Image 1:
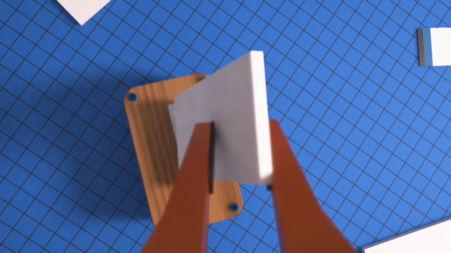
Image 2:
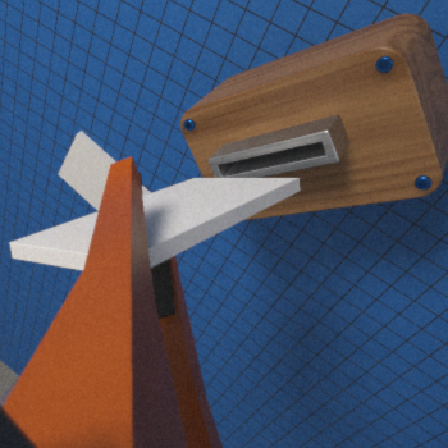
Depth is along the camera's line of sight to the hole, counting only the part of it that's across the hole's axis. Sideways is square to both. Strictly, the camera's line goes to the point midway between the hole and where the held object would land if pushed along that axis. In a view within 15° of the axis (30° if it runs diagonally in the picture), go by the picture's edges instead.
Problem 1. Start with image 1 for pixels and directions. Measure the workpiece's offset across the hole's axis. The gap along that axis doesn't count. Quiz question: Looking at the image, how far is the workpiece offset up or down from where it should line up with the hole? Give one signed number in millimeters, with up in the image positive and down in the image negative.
+4.8 mm
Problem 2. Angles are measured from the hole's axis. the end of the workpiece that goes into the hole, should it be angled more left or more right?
right
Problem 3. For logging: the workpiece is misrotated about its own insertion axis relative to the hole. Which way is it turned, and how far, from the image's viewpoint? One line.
clockwise 10.3 degrees
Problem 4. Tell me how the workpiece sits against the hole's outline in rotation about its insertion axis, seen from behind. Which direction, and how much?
Clockwise, 10.3 degrees
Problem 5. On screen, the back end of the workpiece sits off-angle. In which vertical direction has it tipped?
Up
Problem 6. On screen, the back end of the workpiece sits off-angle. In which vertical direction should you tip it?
Down
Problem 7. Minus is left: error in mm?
-3.6 mm
